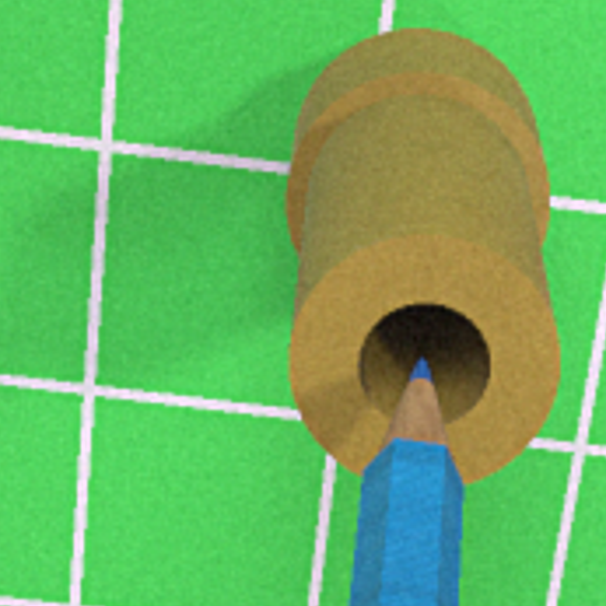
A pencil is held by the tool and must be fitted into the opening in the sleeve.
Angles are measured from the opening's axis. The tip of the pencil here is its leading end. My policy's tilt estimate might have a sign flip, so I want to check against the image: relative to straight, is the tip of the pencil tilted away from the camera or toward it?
The tip is tilted toward the camera.
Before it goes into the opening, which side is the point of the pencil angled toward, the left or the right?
It's angled toward the right.
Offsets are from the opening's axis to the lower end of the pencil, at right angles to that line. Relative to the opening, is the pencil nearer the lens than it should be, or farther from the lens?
Nearer
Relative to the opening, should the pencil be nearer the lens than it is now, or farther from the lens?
Farther
